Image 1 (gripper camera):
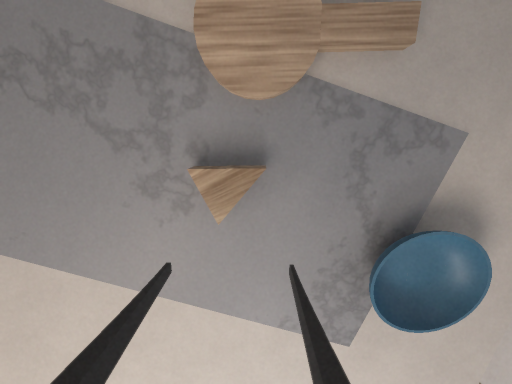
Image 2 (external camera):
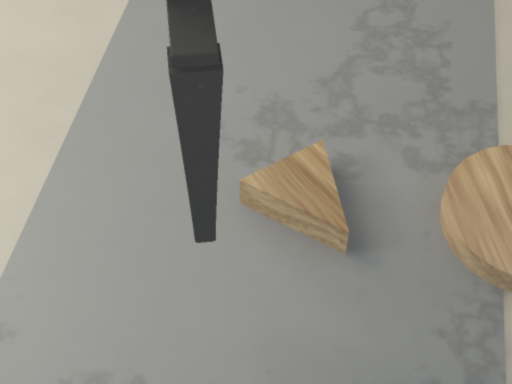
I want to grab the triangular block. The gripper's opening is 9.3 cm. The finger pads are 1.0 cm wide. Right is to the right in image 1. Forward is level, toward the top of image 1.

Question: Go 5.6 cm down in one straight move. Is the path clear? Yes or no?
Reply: No
